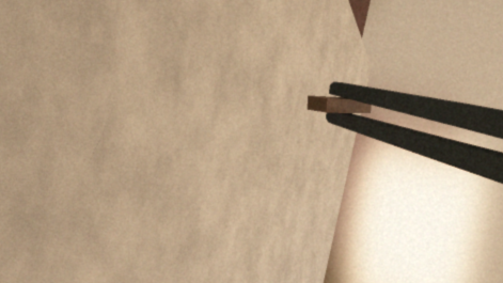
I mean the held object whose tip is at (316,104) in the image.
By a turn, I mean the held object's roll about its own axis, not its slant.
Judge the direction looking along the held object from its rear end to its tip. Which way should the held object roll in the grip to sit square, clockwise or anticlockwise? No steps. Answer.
anticlockwise
